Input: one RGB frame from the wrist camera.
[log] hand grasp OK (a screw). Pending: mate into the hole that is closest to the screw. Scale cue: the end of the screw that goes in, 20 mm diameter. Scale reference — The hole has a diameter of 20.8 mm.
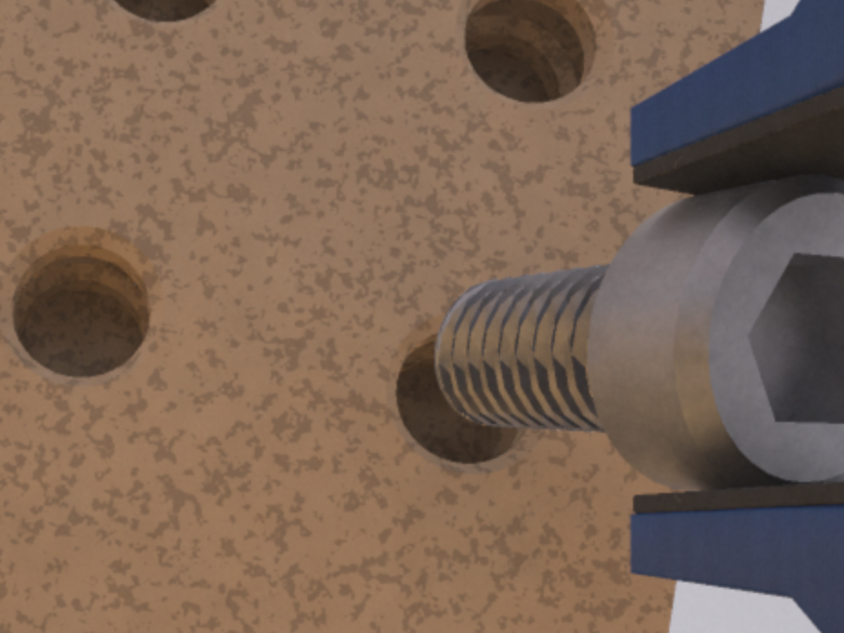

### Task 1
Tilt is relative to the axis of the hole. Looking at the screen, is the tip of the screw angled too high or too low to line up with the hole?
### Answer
Too high

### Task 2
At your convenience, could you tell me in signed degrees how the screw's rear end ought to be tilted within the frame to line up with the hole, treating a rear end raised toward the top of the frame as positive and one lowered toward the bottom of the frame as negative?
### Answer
+16°

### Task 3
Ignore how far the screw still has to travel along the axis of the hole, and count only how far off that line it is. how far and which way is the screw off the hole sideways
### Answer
1.1 mm left

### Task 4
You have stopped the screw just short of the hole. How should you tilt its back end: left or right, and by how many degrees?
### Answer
Left, 17°

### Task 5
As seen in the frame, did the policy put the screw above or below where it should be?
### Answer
Above
